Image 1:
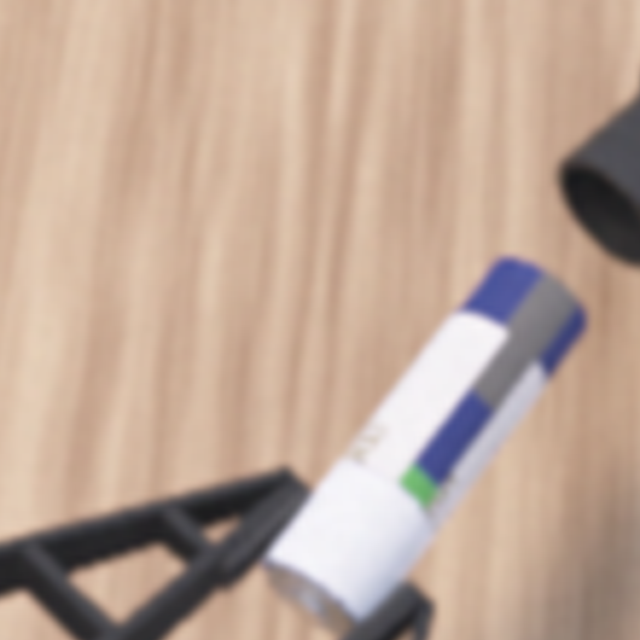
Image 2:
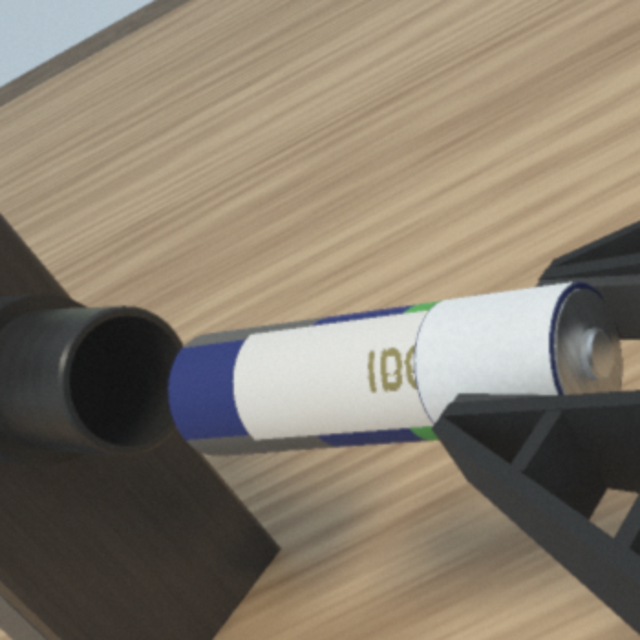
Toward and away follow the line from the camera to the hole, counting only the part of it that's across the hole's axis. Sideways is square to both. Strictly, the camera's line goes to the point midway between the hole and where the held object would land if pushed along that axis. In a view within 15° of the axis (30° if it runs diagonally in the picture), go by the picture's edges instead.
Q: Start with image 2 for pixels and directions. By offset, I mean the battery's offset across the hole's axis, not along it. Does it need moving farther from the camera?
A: No.
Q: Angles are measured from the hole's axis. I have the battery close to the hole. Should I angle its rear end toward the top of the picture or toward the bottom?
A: Bottom
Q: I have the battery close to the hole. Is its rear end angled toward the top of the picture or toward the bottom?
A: Top
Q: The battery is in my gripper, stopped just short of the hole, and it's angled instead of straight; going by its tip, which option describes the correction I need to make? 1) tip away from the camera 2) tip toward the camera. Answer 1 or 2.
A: 1
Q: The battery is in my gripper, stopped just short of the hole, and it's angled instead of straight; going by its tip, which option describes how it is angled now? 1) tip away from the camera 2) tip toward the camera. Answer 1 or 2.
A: 2
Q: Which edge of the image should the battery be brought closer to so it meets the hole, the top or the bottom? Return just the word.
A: top
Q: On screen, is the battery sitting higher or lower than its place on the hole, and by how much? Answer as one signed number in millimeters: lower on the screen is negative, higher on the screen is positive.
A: -1.5 mm
